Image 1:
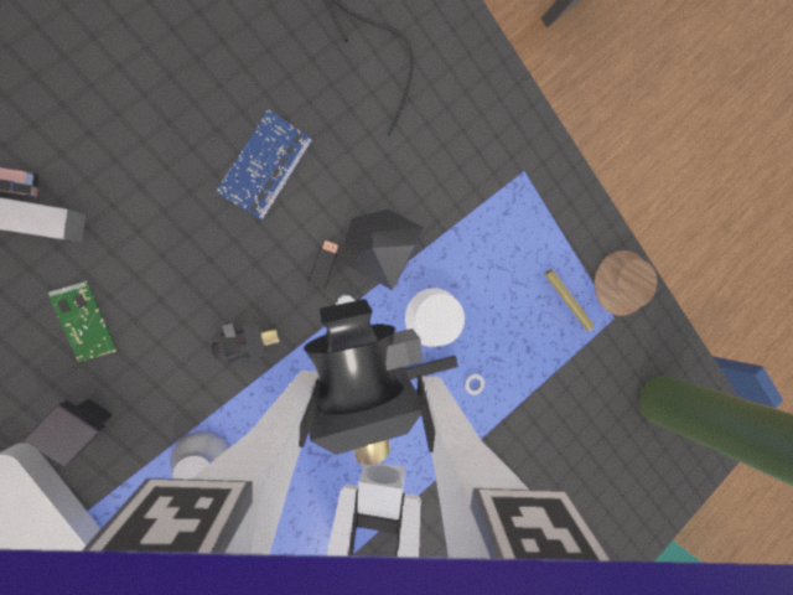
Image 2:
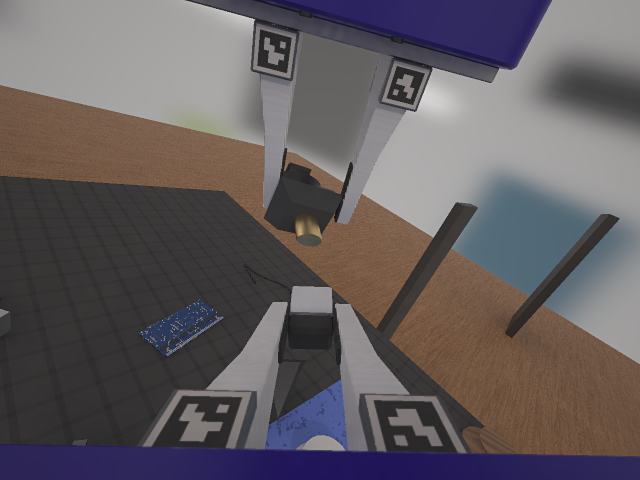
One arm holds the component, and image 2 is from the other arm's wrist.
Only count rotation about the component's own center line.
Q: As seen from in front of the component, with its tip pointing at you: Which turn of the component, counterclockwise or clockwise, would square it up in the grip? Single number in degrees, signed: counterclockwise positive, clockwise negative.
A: +13

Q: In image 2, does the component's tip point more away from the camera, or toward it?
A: toward
